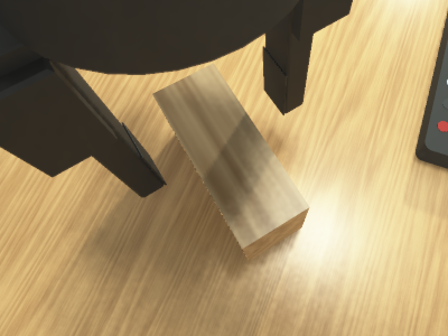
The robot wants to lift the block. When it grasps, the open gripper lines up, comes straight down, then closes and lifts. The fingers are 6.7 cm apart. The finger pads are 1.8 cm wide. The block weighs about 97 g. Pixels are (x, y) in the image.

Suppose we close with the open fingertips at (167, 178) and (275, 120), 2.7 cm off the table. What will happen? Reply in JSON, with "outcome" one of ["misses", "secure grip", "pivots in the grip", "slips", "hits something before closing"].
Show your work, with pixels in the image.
Way in: clear.
The fingers overlap it by 2.3 cm from their tips.
Width at the pads: 3.5 cm
Once gripped, the pads press on it head-on.
Weight: about 97 g
Center of mass: (231, 164), 1.0 cm horizontally from the middle of where it's gripped
The pads can hold that.
Answer: {"outcome": "secure grip"}
